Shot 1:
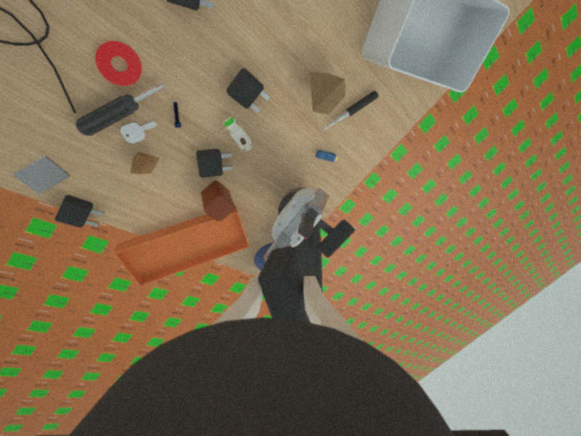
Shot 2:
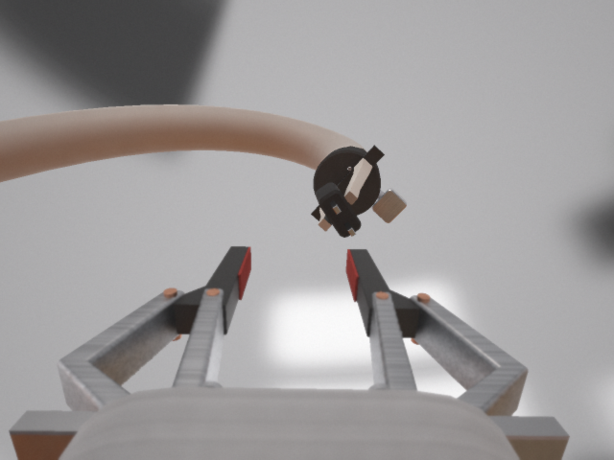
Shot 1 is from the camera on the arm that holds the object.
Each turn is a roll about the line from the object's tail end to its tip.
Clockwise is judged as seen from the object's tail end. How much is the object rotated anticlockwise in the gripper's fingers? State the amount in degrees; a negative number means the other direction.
16
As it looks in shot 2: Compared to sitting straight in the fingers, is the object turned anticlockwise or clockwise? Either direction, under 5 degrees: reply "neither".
Clockwise
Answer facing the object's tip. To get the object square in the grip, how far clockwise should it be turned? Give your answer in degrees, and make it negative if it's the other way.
-16
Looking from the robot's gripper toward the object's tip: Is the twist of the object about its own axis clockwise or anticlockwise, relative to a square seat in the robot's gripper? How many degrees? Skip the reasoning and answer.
16 degrees anticlockwise
